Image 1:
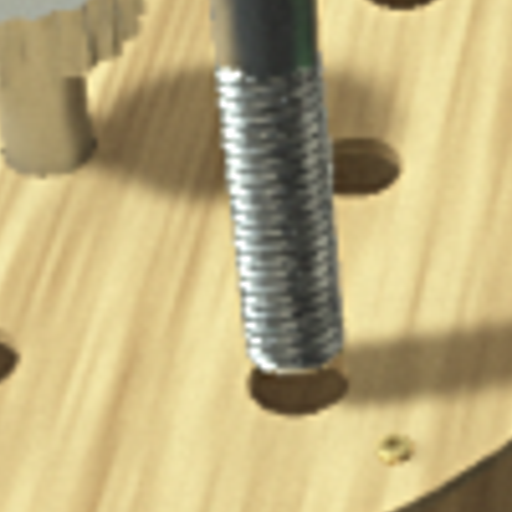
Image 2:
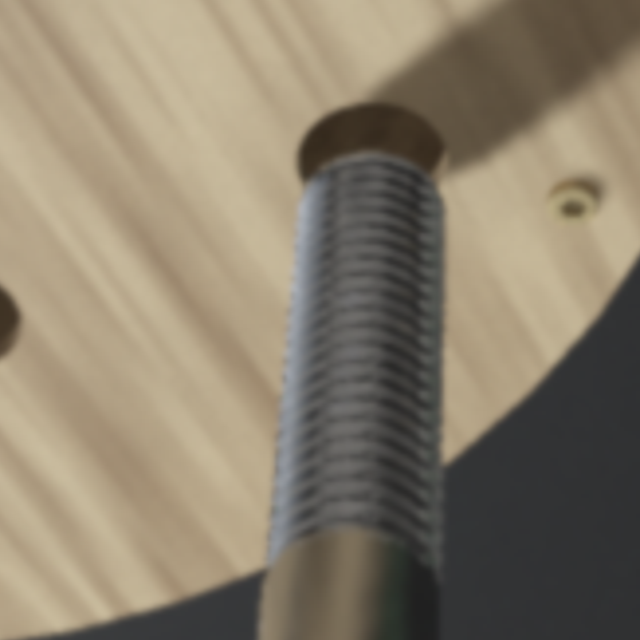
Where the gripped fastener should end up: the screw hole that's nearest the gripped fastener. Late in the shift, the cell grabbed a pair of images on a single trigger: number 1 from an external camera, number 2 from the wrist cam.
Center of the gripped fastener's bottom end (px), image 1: [295, 344]
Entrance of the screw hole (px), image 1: [298, 380]
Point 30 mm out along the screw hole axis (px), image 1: [280, 186]
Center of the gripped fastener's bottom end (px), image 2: [372, 208]
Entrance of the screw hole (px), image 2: [371, 161]
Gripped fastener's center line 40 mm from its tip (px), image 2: [352, 580]
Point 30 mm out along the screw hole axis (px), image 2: [377, 431]
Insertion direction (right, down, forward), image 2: [0.00, -0.64, 0.77]
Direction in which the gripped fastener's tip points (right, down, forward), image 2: [0.05, -0.59, 0.80]
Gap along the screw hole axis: 5.8 mm
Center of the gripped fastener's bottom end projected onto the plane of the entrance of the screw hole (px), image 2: [371, 161]
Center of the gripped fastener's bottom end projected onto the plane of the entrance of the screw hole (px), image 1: [298, 380]

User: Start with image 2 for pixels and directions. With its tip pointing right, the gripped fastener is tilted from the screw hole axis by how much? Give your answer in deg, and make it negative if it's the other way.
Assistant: 2.7

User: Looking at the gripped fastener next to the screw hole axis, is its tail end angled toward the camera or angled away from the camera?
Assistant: Toward

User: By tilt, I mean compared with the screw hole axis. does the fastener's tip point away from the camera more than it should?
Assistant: yes

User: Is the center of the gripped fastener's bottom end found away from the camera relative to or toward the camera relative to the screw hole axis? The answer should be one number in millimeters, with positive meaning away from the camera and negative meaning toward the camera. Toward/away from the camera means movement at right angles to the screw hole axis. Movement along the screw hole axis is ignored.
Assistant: 0.0

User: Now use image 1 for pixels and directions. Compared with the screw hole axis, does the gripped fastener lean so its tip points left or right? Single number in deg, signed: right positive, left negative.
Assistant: 0.1
